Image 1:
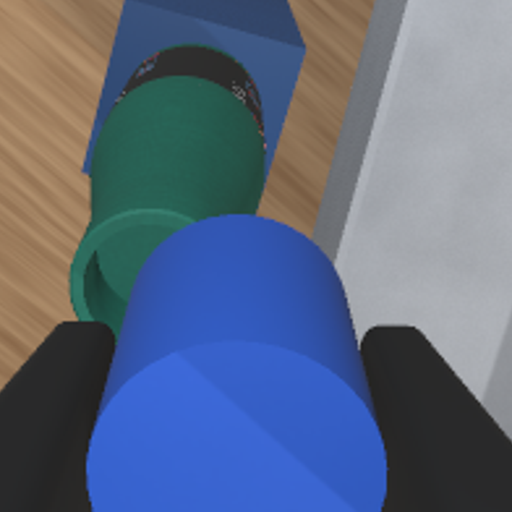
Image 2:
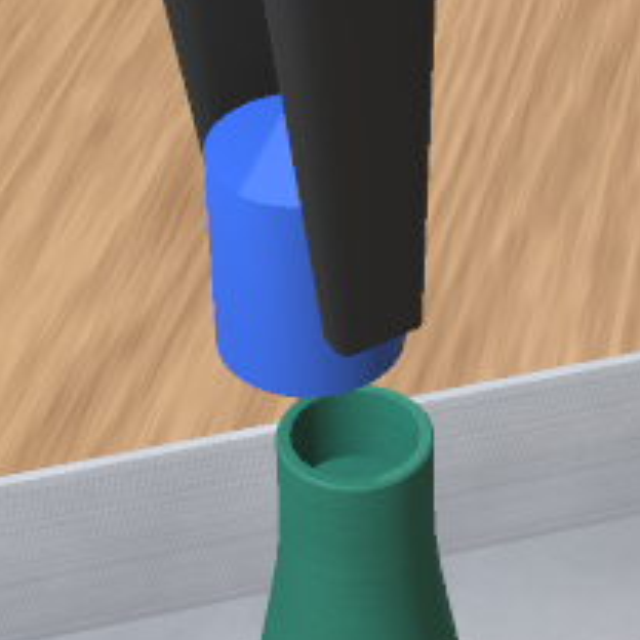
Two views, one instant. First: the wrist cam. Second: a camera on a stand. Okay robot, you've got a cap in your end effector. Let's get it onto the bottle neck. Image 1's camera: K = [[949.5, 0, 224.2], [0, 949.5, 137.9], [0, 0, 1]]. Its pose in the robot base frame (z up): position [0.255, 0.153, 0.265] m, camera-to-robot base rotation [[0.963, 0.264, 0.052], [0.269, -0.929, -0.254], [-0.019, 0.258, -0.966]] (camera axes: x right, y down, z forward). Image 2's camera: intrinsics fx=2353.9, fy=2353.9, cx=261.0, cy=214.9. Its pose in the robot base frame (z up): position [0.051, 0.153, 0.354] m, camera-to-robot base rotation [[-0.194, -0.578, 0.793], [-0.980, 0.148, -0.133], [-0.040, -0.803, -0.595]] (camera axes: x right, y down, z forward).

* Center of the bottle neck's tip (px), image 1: [151, 289]
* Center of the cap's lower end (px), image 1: [238, 316]
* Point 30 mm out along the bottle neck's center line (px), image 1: [117, 438]
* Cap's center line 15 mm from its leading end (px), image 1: [237, 390]
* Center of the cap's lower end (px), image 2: [310, 337]
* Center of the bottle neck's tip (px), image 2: [354, 433]
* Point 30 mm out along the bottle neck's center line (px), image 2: [350, 233]
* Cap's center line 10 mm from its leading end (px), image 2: [308, 271]
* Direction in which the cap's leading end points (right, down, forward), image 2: [0.04, 0.80, 0.59]
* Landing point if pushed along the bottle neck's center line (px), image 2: [312, 388]
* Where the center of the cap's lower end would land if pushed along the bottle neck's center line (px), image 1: [238, 285]
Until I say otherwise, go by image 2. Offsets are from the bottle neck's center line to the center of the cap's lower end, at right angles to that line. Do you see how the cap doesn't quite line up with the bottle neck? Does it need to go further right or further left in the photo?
It needs to go further right.
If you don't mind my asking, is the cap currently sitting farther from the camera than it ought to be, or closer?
farther
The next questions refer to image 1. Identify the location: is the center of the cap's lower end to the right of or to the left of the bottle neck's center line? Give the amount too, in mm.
10 mm right
